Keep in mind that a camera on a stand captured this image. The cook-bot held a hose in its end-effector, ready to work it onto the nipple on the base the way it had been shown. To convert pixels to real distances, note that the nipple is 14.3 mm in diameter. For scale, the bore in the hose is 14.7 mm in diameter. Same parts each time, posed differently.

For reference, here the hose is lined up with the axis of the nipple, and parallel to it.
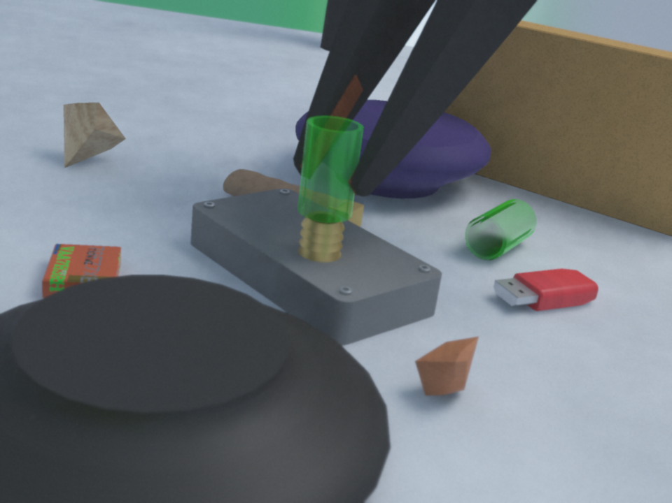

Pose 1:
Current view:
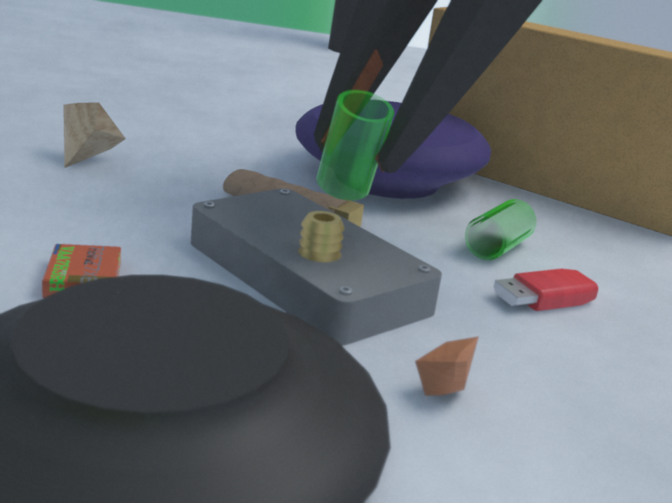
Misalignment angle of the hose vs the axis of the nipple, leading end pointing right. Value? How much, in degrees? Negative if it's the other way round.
-7
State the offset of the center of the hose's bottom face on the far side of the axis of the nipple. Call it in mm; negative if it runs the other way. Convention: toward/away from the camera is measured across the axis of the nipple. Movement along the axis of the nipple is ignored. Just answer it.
2.9
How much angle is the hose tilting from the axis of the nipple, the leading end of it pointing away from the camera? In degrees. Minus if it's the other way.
16
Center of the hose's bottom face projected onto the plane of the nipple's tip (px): [338, 215]

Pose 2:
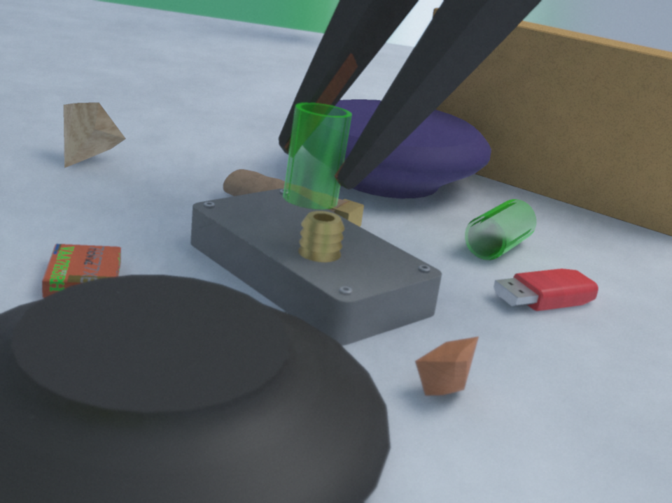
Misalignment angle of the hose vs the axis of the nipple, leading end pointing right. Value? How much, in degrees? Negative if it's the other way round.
-2
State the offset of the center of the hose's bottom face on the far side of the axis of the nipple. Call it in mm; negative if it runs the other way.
-0.7
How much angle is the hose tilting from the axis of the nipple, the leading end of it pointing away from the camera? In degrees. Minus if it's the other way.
-3
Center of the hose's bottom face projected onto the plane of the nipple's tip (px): [308, 216]

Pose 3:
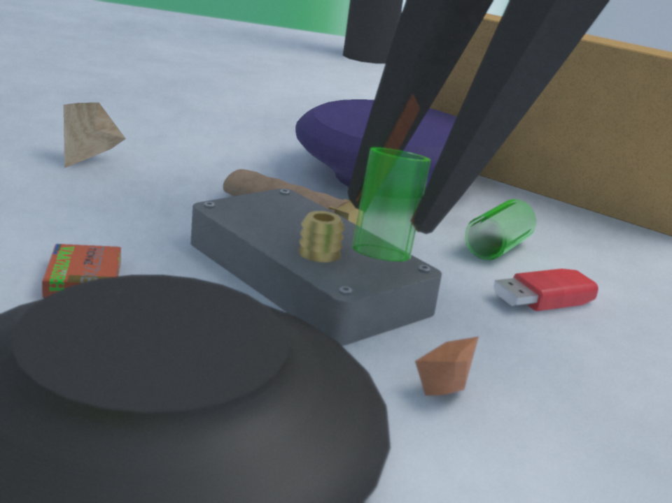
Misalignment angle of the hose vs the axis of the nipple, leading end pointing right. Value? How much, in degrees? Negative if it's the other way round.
-3
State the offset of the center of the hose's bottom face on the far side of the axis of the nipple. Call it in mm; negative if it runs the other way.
-26.5
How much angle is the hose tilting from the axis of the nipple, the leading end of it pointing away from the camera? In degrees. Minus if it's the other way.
-10
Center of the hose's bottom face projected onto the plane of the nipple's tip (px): [380, 257]
